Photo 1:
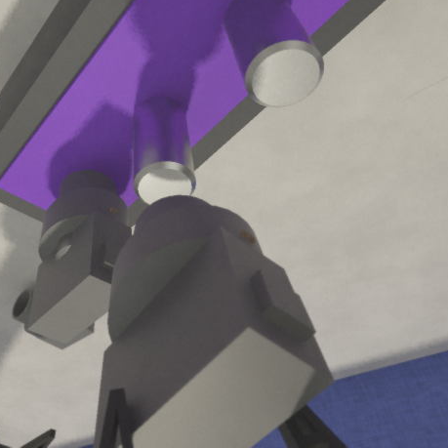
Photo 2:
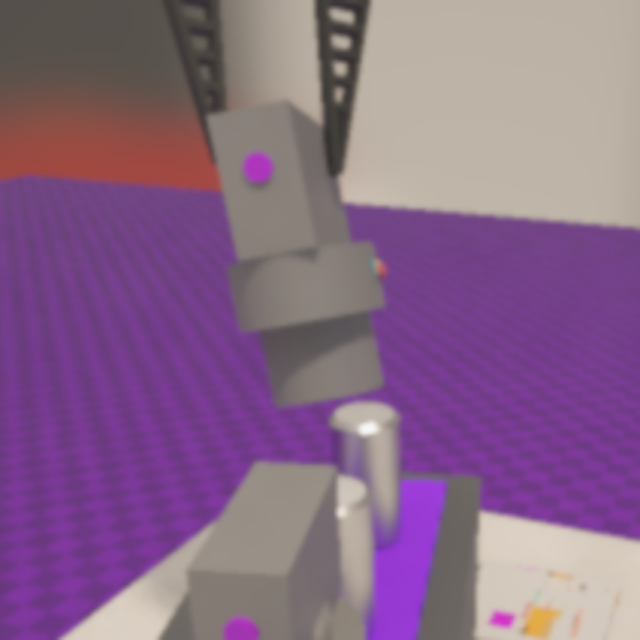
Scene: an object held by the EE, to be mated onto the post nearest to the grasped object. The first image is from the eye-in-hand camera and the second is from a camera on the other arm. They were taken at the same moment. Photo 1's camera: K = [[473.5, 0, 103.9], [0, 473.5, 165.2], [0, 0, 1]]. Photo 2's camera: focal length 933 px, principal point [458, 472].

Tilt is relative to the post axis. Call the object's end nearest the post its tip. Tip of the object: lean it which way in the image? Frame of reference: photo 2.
Left

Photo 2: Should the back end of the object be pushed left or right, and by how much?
Right, 9°

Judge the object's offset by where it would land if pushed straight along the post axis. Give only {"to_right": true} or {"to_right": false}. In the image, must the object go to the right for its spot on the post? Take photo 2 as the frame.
{"to_right": false}

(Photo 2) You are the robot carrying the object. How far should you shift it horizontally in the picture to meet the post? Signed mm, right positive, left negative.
-1.3 mm

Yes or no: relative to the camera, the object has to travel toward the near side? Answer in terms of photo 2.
Yes

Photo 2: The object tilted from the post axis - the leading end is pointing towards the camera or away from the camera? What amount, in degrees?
16° towards

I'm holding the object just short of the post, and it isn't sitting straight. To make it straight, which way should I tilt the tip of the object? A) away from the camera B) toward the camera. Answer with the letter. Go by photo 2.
A

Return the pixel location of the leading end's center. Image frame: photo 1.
[179, 235]

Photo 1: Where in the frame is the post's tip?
[164, 188]

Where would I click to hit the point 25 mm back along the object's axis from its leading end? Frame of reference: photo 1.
[184, 278]

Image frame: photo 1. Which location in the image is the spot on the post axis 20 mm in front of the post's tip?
[167, 225]

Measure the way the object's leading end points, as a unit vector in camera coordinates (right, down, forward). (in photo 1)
[0.08, -0.39, 0.92]

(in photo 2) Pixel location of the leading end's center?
[329, 395]

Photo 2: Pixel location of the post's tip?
[329, 491]

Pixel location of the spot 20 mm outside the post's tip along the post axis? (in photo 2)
[326, 430]

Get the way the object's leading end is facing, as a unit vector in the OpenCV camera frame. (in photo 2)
[0.18, 0.97, 0.19]

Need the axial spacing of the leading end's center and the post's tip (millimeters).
28.8

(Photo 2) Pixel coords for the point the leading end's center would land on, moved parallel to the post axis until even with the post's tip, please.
[333, 482]

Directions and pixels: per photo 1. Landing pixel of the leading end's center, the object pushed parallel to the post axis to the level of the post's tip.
[173, 180]

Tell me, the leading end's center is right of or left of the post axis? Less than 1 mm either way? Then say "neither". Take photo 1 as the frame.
right

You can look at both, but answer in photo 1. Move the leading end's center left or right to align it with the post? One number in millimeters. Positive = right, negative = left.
-3.9

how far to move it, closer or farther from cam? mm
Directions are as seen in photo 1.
farther, 4.0 mm

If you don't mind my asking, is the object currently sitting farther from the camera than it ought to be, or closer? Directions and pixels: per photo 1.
closer
